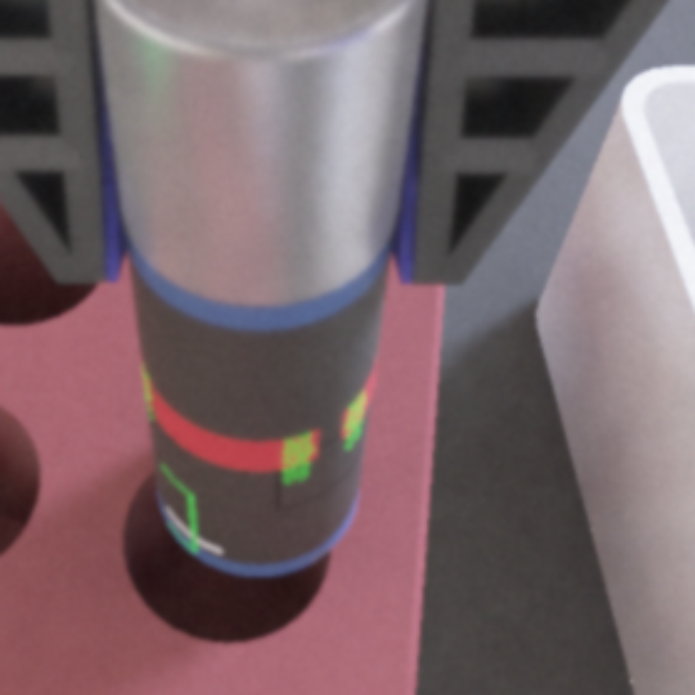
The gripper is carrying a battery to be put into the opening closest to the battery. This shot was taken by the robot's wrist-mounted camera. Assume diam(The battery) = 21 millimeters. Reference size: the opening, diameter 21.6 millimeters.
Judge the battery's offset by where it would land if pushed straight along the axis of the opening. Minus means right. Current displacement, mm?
-2.6 mm
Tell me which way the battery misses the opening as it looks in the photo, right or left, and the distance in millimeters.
Right, 2.6 millimeters
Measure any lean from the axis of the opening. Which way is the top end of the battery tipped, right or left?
It's tipped left.
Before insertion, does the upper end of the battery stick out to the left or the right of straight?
left
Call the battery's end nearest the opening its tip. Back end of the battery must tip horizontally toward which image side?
Right
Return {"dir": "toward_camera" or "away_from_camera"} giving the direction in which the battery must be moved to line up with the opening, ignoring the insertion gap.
{"dir": "toward_camera"}
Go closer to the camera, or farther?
Closer.
